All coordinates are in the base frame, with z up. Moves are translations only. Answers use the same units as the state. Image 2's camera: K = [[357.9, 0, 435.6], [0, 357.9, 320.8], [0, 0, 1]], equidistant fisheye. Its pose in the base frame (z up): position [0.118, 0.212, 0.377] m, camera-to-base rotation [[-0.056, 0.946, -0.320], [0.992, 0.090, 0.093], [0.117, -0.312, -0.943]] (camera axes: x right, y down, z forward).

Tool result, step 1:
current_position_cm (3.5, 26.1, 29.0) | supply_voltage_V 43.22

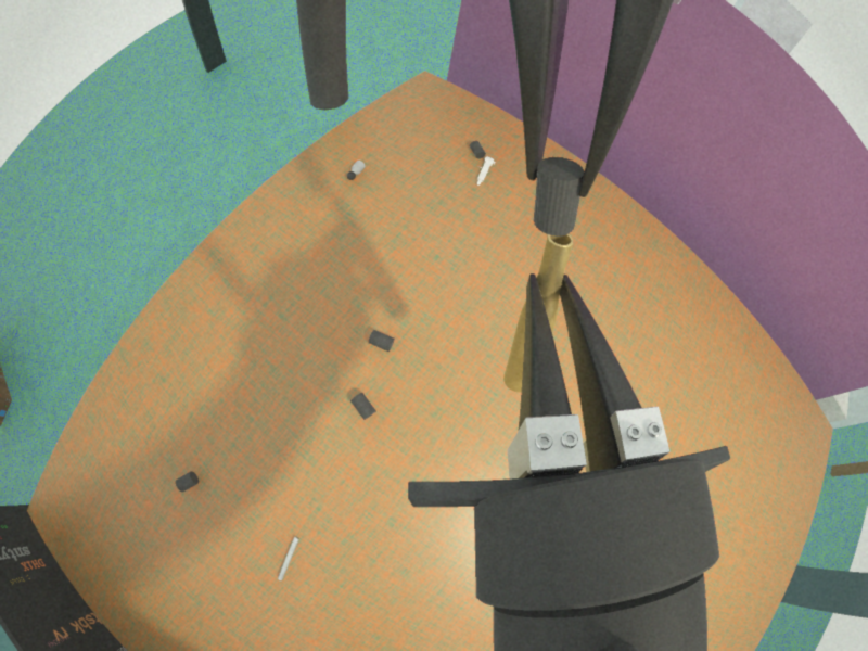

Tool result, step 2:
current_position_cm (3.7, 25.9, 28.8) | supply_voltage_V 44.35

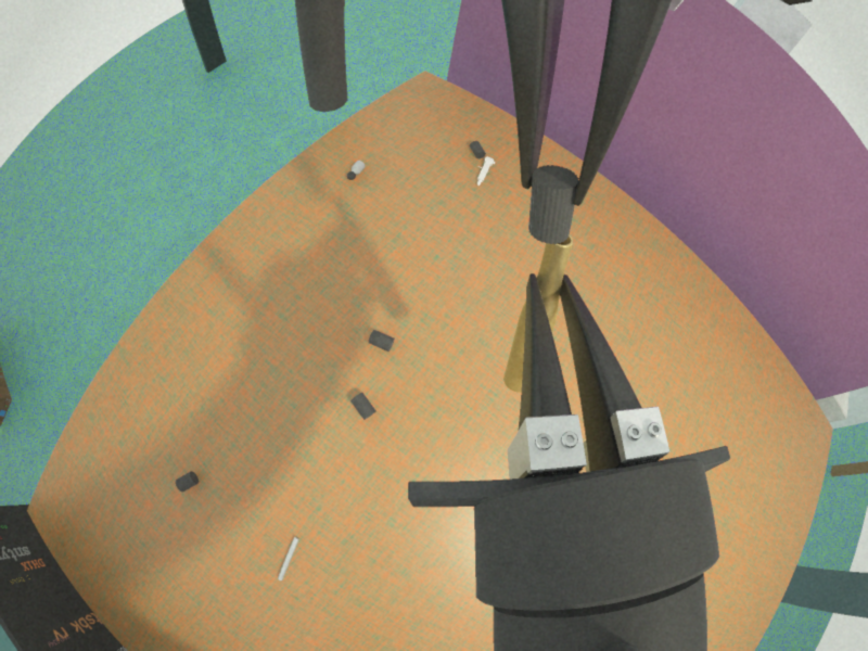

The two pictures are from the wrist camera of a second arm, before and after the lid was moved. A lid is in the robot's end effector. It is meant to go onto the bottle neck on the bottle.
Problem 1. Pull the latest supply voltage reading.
44.35 V

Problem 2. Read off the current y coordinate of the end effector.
25.9

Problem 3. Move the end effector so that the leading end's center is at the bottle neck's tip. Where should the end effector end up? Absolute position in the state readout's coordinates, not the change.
(3.5, 26.7, 28.1)

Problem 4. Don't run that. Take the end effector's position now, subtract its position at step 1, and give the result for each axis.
(0.2, -0.2, -0.2)
